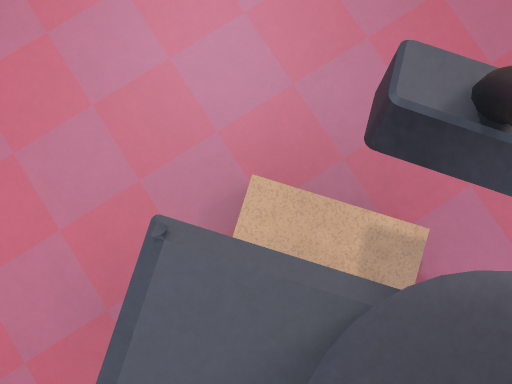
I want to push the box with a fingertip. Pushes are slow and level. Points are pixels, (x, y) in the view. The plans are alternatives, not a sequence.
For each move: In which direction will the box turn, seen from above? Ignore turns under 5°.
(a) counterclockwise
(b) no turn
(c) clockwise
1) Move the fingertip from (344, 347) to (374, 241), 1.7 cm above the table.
a
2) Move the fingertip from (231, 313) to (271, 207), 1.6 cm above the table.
c
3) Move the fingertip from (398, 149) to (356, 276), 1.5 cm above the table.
c
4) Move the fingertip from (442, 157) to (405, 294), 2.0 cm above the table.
c
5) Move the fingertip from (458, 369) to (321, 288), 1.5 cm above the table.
b
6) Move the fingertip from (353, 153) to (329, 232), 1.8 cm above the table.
b
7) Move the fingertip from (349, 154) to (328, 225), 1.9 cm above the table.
b
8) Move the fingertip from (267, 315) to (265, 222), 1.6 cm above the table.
c
